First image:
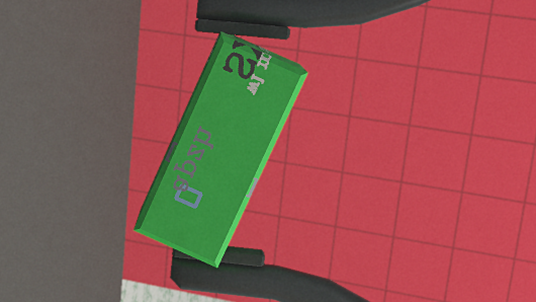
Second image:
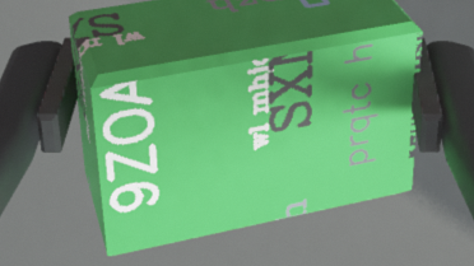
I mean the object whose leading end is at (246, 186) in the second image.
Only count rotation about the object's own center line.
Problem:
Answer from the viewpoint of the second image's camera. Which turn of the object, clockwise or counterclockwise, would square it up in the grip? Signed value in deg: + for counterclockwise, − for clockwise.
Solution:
-18
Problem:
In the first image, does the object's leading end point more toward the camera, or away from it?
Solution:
Toward
